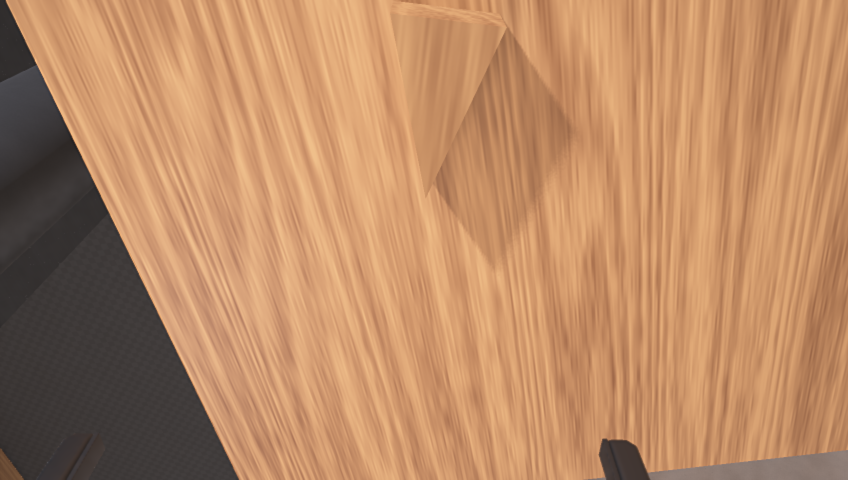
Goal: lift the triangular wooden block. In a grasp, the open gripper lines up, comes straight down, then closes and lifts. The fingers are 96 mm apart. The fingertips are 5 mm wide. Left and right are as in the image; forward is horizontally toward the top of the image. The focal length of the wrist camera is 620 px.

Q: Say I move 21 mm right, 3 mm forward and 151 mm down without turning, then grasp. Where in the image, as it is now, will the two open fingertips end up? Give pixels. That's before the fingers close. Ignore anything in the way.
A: (322, 138) and (561, 142)

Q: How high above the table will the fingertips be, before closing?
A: 11 mm

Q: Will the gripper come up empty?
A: No.
